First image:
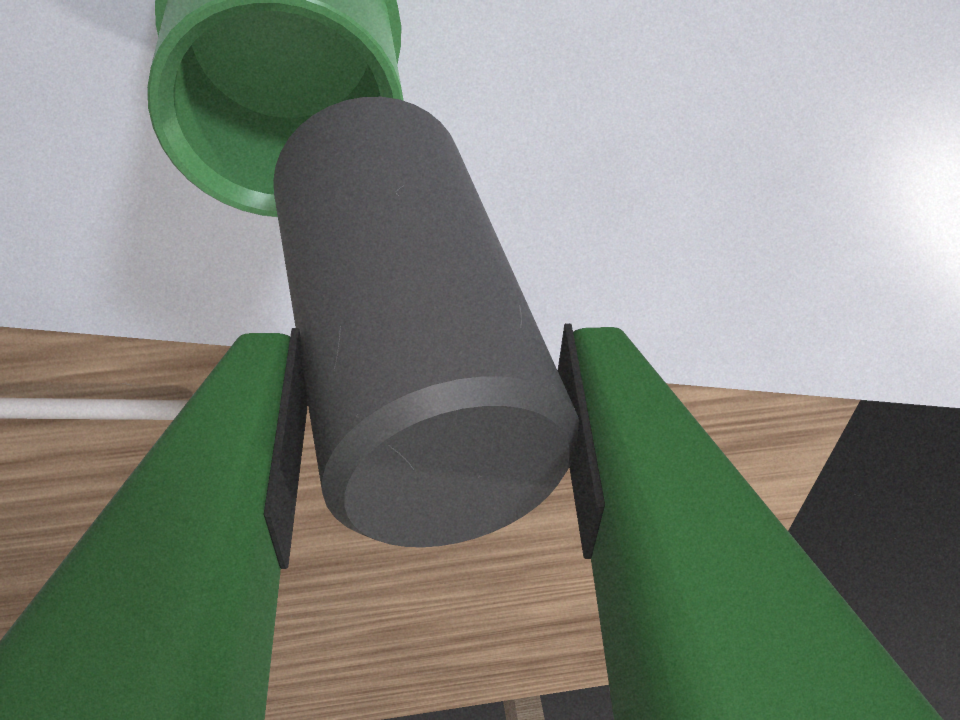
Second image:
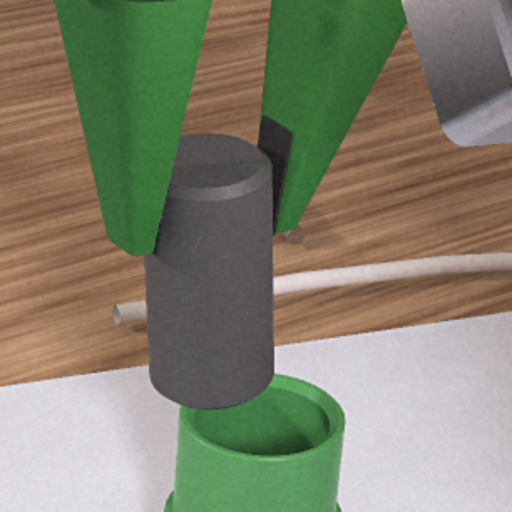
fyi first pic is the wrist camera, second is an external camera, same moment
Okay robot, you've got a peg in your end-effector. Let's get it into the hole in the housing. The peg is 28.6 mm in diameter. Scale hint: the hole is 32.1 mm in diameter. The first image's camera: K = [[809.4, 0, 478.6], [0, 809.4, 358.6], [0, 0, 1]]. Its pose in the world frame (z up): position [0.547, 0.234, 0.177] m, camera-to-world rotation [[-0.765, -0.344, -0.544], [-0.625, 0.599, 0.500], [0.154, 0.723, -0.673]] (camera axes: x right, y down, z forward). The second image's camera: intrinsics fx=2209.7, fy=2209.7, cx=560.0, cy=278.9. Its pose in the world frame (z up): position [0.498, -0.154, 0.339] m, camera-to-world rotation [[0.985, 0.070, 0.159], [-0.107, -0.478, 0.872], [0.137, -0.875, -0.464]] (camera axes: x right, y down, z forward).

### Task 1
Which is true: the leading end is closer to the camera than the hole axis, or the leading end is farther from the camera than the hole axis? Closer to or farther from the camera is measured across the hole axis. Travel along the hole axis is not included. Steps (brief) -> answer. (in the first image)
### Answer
The first image: leading end at (367, 176), hole at (280, 117)
The second image: leading end at (212, 379), hole at (263, 414)
Let g be the gap along the axis, d the offset away from the first image's camera, and s the offset to the right in the first image
s ≈ 12.9 mm
In the first image it looks 7.4 mm out along the axis: 0.5 g + 0.86 d - 0.08 s = 7.4
In the second image it looks 7.2 mm out along the axis: 0.85 g + 0.43 d - 0.31 s = 7.2
Solving: g = 11.6 mm, d = 3.0 mm
Answer: farther
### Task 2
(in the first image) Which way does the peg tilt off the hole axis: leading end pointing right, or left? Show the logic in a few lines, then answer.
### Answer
Leading end at (367, 176)
50 mm back along its center line: (442, 425)
If it were straight, that would be at (395, 432)
The difference has a component of 47.5 px right
At about 8.9 px/mm, that's 47.5 / 8.9 = 5.3 mm
Its rear end leans asin(5.3 / 50) = 6° that way, so its leading end points left
Answer: left
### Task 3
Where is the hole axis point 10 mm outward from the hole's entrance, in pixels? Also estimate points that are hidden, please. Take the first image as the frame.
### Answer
(279, 153)
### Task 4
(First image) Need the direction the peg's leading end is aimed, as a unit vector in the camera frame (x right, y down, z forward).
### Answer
[-0.26, -0.71, 0.66]
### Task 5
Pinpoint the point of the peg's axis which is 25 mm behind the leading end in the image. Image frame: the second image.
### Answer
(209, 288)
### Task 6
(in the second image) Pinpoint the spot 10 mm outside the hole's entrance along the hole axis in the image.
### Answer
(266, 377)
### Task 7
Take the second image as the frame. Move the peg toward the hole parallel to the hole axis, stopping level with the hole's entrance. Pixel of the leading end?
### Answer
(209, 421)
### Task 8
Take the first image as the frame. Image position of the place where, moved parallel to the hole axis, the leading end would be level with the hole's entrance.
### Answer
(363, 135)
